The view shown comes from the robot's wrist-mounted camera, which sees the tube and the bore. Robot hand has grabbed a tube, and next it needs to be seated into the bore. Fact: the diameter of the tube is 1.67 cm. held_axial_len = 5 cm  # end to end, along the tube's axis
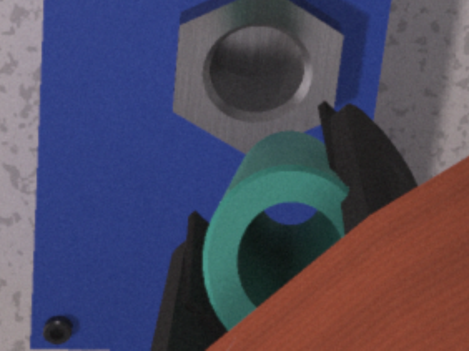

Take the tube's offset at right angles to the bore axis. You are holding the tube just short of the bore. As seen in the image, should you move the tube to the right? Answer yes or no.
No
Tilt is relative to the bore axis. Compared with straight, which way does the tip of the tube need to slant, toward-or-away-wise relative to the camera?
Toward the camera
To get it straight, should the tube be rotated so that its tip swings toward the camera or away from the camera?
Toward the camera
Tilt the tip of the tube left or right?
Left
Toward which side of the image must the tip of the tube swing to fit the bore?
Left
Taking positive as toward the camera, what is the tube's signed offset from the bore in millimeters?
-6 mm
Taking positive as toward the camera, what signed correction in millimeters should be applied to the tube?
+6 mm
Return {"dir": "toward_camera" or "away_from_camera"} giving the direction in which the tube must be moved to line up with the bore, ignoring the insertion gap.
{"dir": "toward_camera"}
